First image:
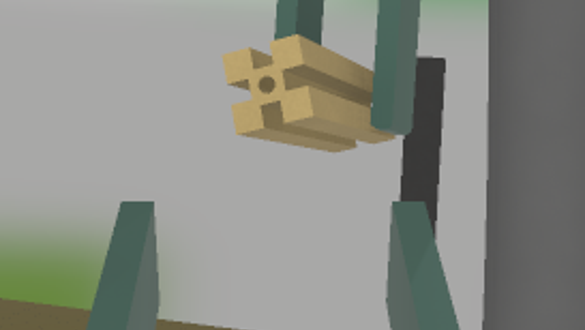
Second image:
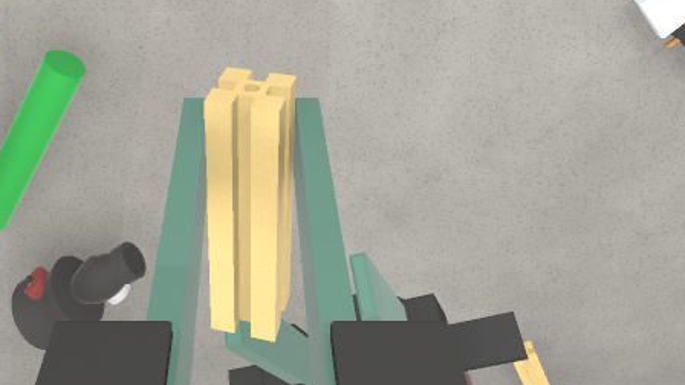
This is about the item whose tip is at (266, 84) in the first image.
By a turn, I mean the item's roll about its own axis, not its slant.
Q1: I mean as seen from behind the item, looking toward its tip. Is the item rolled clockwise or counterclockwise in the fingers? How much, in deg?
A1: Clockwise, 15.5°

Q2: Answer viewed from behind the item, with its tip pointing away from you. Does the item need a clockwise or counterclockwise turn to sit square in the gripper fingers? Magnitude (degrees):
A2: Counterclockwise, 15.5°

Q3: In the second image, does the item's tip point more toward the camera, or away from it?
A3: Away

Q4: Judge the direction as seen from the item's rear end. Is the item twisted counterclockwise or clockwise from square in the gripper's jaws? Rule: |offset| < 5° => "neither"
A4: Clockwise
